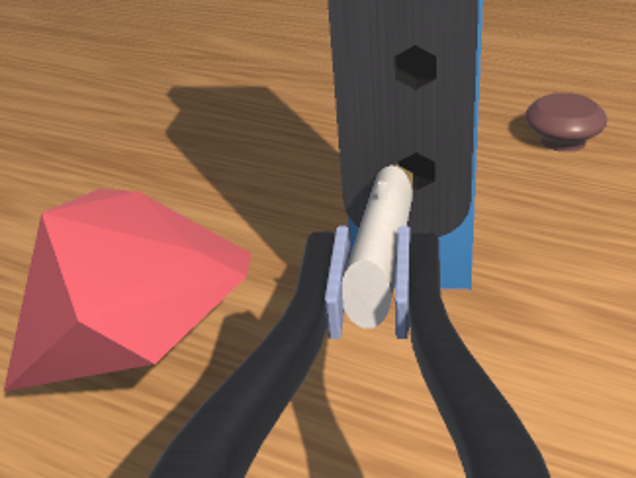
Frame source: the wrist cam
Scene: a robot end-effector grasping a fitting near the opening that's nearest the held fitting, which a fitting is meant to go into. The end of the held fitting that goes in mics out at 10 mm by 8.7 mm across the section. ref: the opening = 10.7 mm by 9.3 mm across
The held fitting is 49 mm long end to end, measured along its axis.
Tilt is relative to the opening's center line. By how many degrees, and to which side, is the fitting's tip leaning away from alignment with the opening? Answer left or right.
4 degrees, right
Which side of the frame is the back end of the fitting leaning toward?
Left
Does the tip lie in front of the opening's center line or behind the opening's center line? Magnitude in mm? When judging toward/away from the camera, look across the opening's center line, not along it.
Behind, 2.9 mm
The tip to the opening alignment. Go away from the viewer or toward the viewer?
Toward
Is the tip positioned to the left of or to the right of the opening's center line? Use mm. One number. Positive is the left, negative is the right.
+4.9
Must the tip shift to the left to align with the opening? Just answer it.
No
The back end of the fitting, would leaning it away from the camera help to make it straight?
Yes
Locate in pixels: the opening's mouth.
[416, 171]
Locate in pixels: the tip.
[395, 181]
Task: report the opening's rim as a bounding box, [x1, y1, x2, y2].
[397, 153, 435, 189]
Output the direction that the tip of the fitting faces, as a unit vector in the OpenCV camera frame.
[0.08, -0.42, 0.90]
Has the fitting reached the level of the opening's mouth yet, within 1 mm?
Yes
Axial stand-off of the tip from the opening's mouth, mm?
0.7 mm
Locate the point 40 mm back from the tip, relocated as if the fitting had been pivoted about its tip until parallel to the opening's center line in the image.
[385, 288]
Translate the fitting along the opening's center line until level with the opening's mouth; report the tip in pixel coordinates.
[396, 180]
